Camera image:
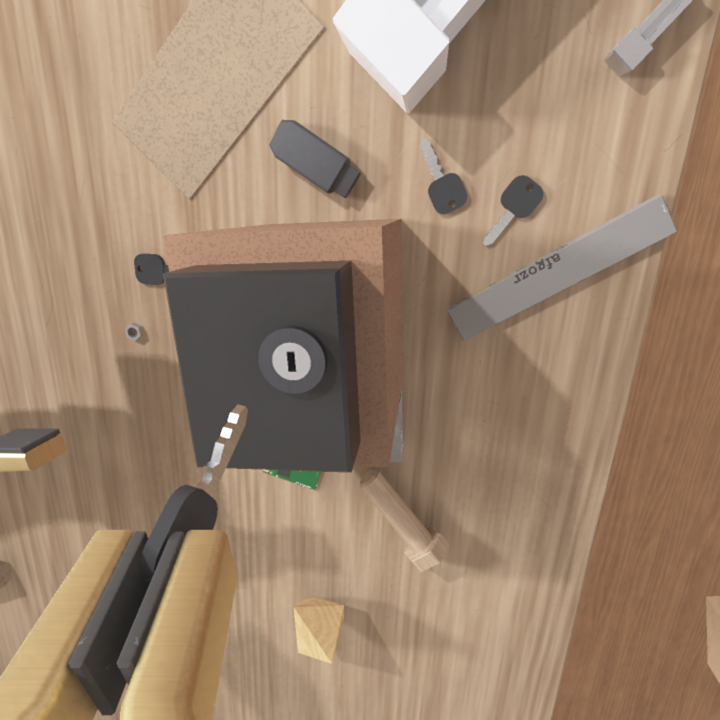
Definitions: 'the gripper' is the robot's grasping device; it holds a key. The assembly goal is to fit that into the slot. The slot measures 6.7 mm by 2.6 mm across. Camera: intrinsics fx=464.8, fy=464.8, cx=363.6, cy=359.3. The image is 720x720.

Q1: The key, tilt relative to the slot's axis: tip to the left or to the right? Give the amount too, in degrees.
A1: right, 10°
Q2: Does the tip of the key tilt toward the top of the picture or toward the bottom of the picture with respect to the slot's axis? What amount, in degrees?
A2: up, 39°
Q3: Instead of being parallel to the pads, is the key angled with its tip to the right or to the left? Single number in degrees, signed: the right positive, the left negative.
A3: 16
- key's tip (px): (242, 407)
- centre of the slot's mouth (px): (291, 361)
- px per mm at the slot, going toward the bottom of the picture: 3.1
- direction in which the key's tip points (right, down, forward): [0.28, -0.82, 0.50]
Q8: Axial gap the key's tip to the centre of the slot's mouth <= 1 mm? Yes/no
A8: no
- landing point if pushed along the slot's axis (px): (287, 359)
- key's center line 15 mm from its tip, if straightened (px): (215, 436)
